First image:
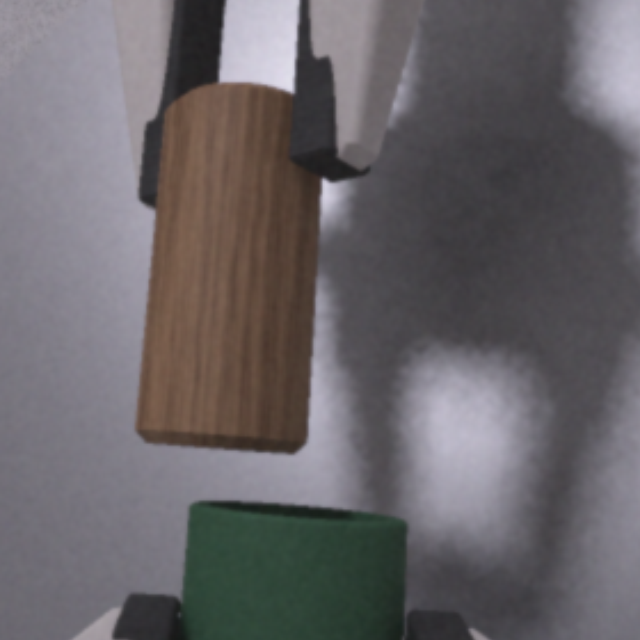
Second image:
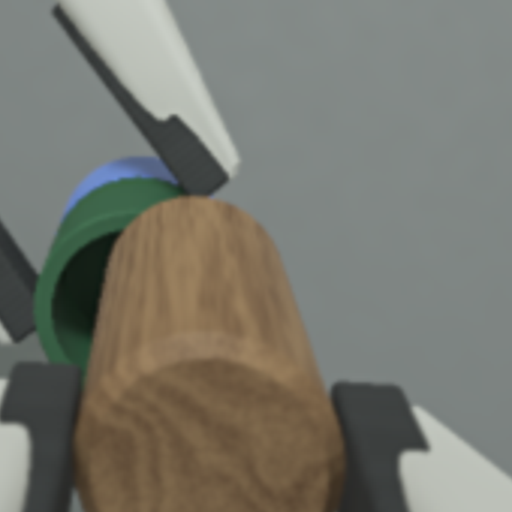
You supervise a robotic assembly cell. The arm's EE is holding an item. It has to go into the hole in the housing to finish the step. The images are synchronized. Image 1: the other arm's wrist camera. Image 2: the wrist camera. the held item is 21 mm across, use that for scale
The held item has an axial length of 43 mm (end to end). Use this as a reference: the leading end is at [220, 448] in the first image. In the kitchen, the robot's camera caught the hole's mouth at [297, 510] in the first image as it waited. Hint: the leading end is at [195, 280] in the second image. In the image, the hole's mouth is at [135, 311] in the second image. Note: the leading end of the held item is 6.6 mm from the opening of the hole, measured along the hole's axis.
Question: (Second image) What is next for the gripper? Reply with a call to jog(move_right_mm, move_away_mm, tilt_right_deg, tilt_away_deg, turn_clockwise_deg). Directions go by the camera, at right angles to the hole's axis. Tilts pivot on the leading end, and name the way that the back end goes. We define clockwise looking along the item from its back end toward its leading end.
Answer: jog(-7.2, 6.6, 0, 0, 0)
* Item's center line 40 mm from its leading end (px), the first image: [243, 138]
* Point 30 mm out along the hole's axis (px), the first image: [311, 267]
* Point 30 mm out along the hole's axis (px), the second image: [123, 427]
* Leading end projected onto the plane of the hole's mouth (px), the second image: [194, 262]
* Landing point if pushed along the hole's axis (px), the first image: [215, 504]
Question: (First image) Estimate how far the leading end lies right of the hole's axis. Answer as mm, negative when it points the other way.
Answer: -9.8
